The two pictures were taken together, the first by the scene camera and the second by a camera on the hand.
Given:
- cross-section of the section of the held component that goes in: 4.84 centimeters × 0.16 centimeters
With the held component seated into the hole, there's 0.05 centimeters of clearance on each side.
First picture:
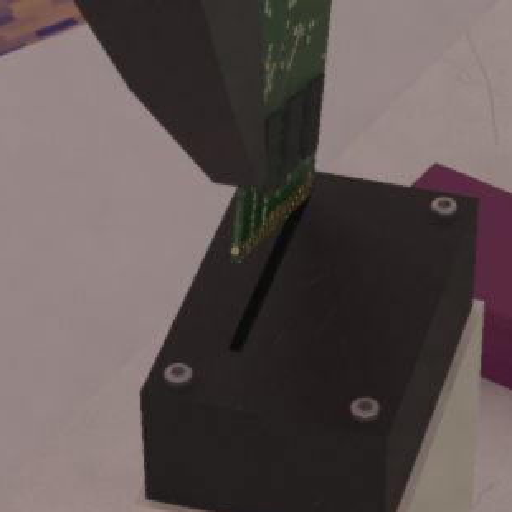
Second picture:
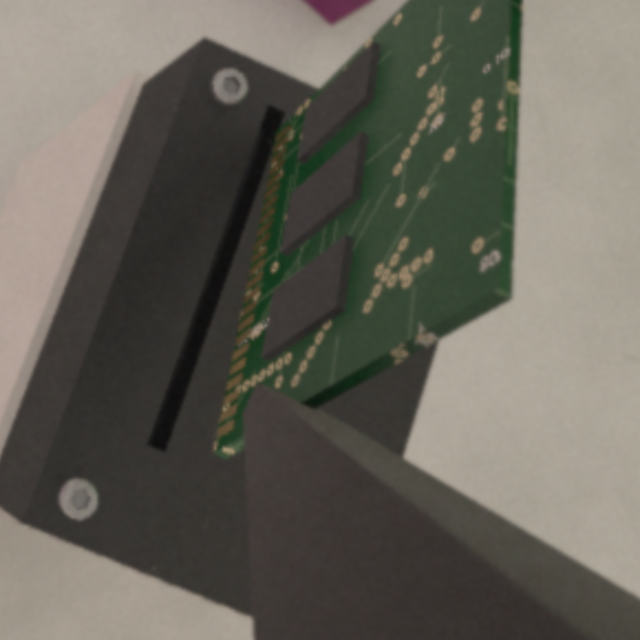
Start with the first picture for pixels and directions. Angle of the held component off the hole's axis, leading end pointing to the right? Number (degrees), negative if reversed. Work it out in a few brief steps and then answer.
Leading end at (273, 227)
30 mm back along its center line: (288, 65)
If it were straight, that would be at (271, 92)
The difference has a component of 16.9 px to the right
At about 5.65 px/mm, that's 16.9 / 5.65 = 3.0 mm
Its back end leans asin(3.0 / 30) = 6° that way, so its leading end points to the left
So: -6
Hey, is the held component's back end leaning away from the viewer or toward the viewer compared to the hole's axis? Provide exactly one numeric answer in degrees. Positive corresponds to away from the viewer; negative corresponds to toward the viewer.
21
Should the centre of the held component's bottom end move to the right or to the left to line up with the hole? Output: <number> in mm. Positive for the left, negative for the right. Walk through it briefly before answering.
Leading end at (273, 227), hole at (272, 266)
Gap along the axis ≈ 10.6 mm
Pushed straight in, it lands at (273, 271)
Its miss has a component of 1.6 px to the right
Scale that way ≈ 5.38 px/mm
Offset = 1.6 / 5.38 = 0.3 mm
So: 0.3
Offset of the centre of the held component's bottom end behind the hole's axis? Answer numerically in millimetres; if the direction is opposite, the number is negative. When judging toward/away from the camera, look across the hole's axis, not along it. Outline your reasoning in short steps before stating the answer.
The first picture: leading end at (273, 227), hole at (272, 266)
The second picture: leading end at (253, 278), hole at (218, 272)
Let g be the gap along the axis, d the offset away from the first picture's camera, and s the offset to the right in the first picture
s ≈ 0.3 mm
In the first picture it looks 7.2 mm out along the axis: 0.77 g + 0.64 d = 7.2
In the second picture it looks 1.5 mm across the axis (down is positive): -0.96 d + 0.29 s = 1.5
Solving: g = 10.6 mm, d = -1.5 mm
So: -1.5
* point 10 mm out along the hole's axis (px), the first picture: (271, 224)
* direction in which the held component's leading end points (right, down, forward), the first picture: [-0.08, 0.90, 0.43]
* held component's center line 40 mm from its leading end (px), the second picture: (469, 104)
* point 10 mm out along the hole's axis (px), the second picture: (249, 266)
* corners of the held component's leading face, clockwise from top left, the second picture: (276, 133), (286, 138), (225, 455), (212, 450)
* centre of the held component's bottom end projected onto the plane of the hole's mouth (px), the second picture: (220, 284)
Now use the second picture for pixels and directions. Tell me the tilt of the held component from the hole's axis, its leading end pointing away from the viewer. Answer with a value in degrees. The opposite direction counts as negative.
-12
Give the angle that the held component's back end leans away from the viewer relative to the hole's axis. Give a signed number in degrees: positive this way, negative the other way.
12
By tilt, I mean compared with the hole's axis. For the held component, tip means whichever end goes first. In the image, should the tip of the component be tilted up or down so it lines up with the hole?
up
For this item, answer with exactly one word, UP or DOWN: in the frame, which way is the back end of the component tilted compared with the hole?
UP
